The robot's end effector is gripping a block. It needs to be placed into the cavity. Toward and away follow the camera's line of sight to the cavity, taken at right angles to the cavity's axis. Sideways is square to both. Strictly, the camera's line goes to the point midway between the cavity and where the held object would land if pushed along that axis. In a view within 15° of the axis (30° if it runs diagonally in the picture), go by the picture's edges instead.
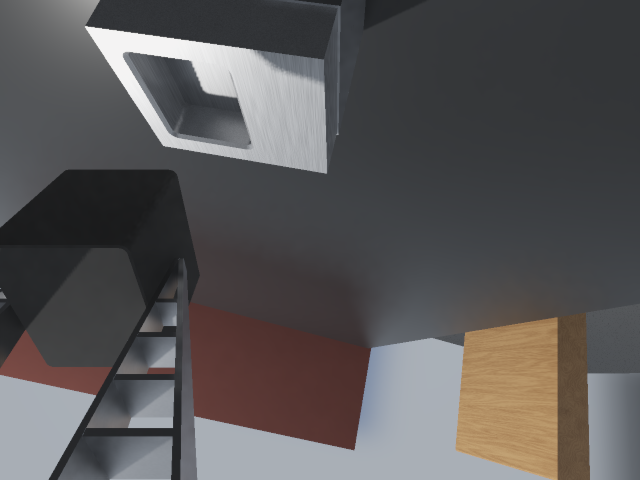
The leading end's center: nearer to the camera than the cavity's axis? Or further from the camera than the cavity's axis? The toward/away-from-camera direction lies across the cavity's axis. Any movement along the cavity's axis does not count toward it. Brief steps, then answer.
Leading end at [137, 228], cavity at [195, 106]
Gap along the axis ≈ 63.0 mm
Pushed straight in, it lands at [188, 106]
Its miss has a component of 2.2 px further from the camera
Scale that way ≈ 1.19 px/mm
Offset = 2.2 / 1.19 = 1.8 mm
Answer: further
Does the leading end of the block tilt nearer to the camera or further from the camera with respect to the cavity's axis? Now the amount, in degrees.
further, 34 degrees
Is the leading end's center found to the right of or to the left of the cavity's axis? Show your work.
Leading end at [137, 228], cavity at [195, 106]
Gap along the axis ≈ 63.0 mm
Pushed straight in, it lands at [188, 106]
Its miss has a component of 6.8 px to the left
Scale that way ≈ 2.35 px/mm
Offset = 6.8 / 2.35 = 2.9 mm
Answer: left
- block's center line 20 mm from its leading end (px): [118, 259]
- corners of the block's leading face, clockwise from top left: [63, 170], [175, 170], [199, 277], [106, 277]
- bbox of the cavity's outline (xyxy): [124, 54, 251, 148]
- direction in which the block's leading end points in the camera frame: [0.00, -0.58, 0.81]
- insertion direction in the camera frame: [0.21, -0.91, 0.36]
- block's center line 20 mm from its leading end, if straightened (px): [118, 274]
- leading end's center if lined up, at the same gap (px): [145, 230]
